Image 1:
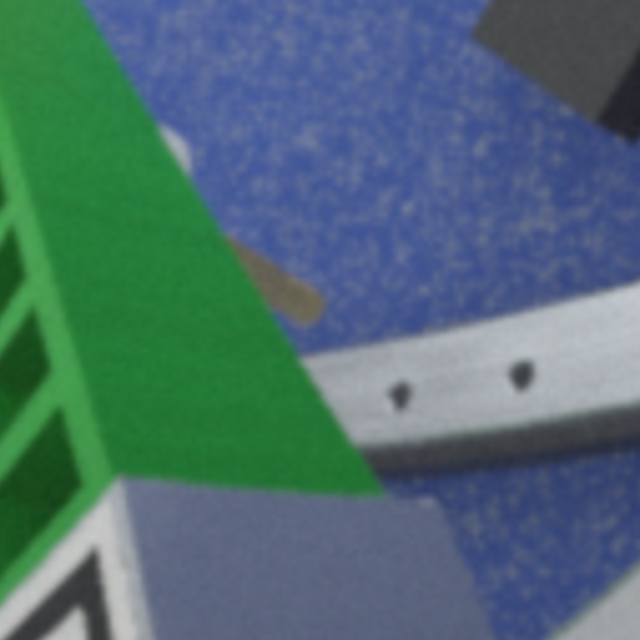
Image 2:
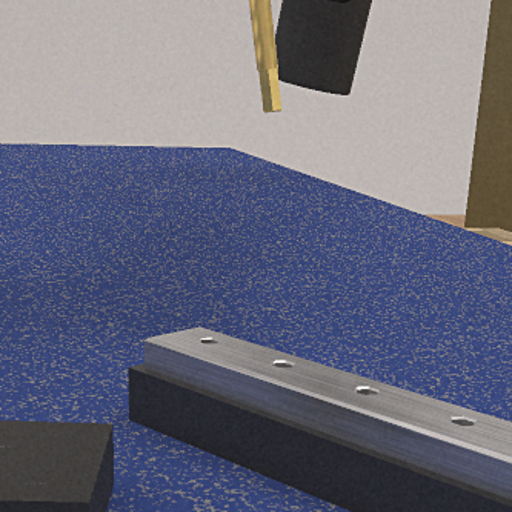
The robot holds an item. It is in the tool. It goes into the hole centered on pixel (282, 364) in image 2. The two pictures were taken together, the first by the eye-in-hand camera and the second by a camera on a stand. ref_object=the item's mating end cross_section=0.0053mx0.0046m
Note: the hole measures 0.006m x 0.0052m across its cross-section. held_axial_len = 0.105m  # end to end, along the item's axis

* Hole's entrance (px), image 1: (520, 375)
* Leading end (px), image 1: (312, 309)
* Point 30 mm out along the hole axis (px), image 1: (410, 344)
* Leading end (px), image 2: (272, 112)
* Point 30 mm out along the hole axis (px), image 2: (288, 251)
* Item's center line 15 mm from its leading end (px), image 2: (265, 48)
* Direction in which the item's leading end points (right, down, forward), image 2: [0.12, 0.93, 0.34]
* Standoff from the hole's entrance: 62.8 mm
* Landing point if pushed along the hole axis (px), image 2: (262, 352)
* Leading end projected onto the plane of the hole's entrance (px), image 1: (571, 385)
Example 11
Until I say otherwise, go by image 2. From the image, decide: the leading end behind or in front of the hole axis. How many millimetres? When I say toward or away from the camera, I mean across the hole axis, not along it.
Behind, 9.9 mm
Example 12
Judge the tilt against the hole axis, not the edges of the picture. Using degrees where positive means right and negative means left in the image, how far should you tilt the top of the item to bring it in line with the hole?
10°
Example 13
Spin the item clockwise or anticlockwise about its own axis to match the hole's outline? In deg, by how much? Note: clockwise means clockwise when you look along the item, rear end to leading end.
Hard to tell from this view: probably between 35° clockwise and 0°. I'd look again from closer, or from another side.
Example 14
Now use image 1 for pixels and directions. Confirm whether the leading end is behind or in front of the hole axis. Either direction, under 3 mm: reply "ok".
In front
